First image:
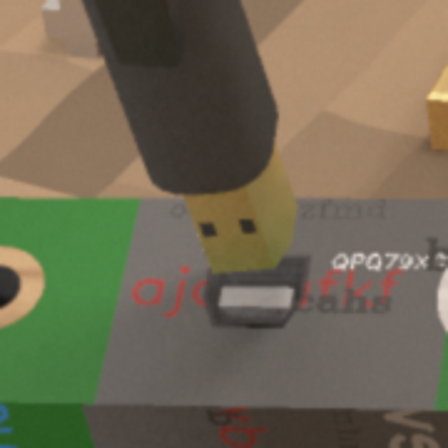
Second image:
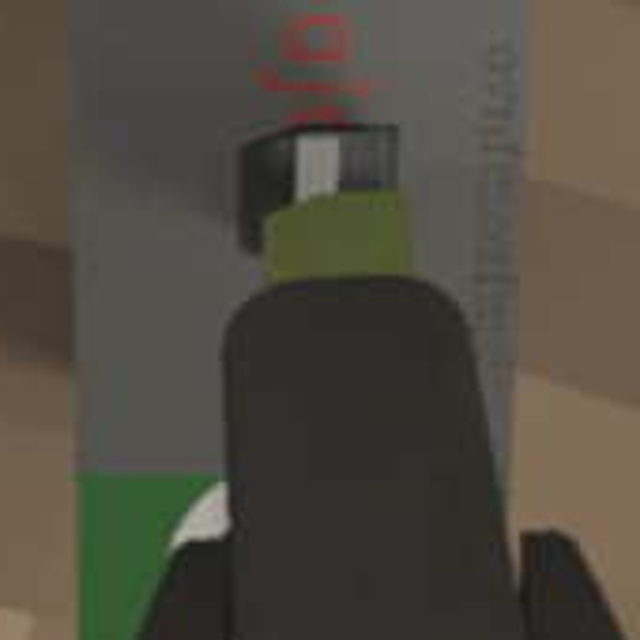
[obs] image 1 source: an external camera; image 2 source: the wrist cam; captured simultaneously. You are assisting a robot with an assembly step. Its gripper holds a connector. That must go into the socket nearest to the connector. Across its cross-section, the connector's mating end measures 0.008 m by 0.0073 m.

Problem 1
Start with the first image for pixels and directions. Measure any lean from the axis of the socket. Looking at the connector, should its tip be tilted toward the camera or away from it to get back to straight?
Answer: away

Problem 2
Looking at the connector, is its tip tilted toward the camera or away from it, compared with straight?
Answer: toward

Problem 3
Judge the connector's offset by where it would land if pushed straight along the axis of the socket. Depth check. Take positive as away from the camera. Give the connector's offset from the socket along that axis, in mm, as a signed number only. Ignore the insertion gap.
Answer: +0.6

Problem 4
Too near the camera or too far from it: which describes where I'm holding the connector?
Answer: Too far from it.

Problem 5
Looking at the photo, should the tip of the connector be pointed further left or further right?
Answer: It should be pointed further left.

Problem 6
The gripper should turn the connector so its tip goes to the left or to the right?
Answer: So the tip goes to the left.
